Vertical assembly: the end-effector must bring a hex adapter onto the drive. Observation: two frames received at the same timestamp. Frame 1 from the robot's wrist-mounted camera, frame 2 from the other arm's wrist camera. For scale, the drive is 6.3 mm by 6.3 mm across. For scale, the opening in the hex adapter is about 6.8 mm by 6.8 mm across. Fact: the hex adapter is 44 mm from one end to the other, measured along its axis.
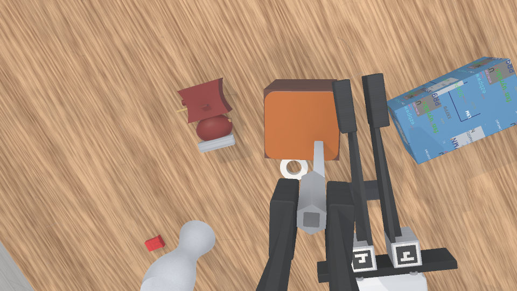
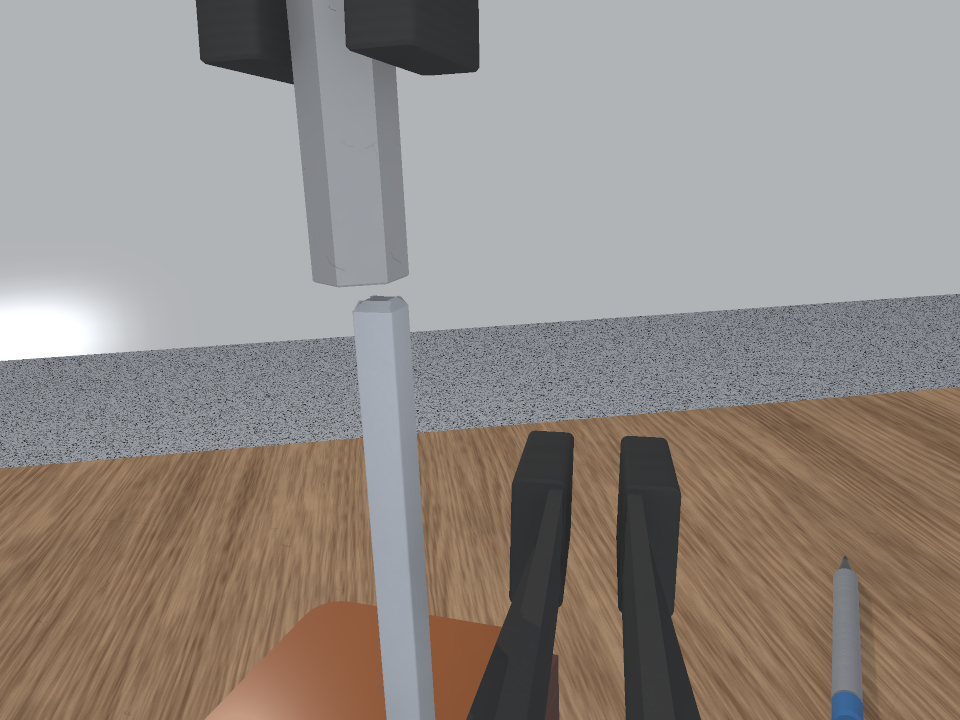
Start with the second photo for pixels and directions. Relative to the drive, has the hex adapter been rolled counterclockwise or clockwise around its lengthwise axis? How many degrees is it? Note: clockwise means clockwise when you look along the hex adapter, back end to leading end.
Clockwise, 1°
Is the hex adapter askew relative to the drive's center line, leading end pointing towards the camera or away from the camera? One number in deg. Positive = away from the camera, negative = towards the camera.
0
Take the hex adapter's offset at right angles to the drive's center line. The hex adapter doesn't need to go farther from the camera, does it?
No, it doesn't.
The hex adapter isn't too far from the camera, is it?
Yes, it is.
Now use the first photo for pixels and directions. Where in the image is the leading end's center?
[312, 182]
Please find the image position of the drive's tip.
[318, 182]
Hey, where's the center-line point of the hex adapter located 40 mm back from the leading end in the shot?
[311, 215]
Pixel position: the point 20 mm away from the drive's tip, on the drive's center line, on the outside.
[318, 196]
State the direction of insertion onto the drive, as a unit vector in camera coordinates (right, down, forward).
[0.15, -0.26, 0.95]
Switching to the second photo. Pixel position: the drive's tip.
[380, 298]
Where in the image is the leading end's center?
[361, 279]
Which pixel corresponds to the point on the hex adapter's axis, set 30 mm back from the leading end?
[344, 63]
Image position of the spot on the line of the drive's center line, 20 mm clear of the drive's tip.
[369, 157]
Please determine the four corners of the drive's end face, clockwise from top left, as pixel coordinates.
[356, 301], [372, 294], [403, 295], [388, 302]
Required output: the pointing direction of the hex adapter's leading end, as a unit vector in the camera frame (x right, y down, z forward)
[0.04, 0.96, 0.26]
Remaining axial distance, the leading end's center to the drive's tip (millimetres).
2.7 mm
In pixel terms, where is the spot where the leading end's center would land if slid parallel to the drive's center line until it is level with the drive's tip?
[362, 297]
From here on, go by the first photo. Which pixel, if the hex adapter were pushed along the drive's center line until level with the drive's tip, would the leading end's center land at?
[312, 181]
